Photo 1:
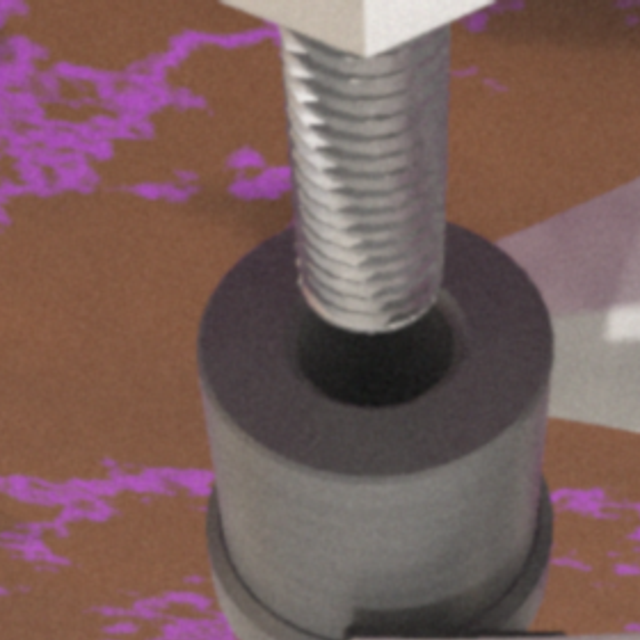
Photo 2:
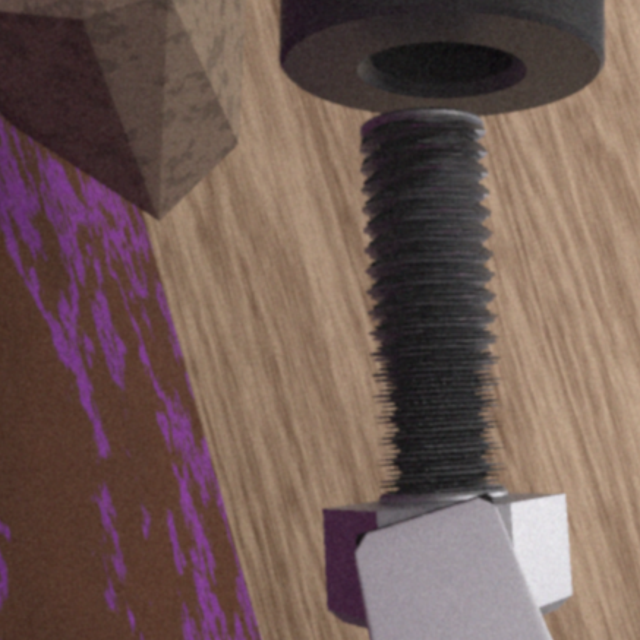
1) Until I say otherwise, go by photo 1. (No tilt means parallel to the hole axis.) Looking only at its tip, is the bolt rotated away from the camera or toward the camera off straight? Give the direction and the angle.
Away from the camera, 3°
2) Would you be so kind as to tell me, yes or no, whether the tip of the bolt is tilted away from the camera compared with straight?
Yes
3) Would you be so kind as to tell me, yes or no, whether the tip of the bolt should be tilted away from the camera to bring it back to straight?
No
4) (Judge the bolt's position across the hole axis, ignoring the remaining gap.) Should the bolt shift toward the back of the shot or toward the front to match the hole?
Toward the front
